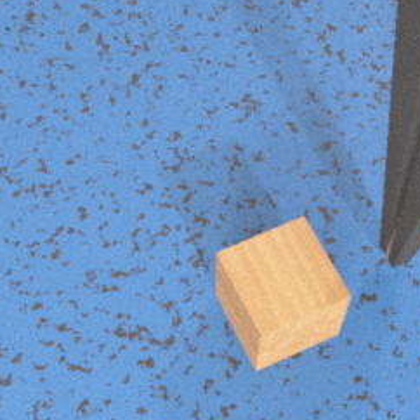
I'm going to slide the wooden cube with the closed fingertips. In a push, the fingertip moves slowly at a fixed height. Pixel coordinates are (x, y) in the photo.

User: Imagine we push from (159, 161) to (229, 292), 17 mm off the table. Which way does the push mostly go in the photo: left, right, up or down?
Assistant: down

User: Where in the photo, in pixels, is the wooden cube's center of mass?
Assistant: (279, 295)

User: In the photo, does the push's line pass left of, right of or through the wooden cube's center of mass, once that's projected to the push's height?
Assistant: Left of it

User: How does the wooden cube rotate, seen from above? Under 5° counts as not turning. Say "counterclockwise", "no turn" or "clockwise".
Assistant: counterclockwise
